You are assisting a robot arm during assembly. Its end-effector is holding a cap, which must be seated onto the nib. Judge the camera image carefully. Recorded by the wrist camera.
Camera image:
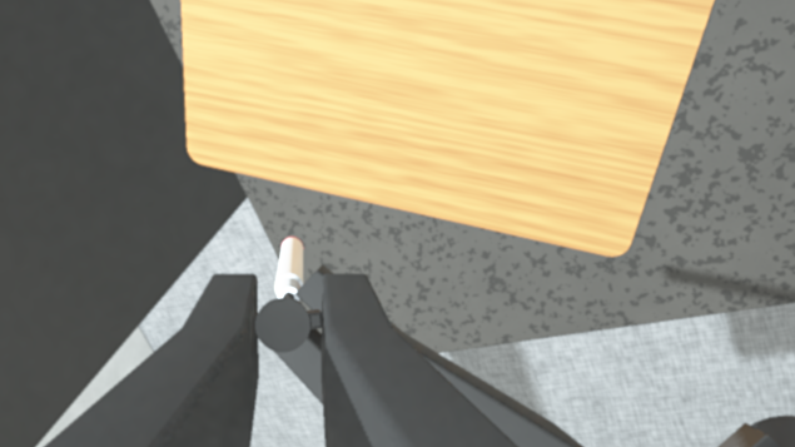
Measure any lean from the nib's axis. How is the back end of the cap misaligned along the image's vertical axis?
Tilted up
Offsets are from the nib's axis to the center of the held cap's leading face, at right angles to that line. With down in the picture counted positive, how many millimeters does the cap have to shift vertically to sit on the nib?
1.9 mm
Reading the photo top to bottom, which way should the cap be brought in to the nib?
Toward the bottom
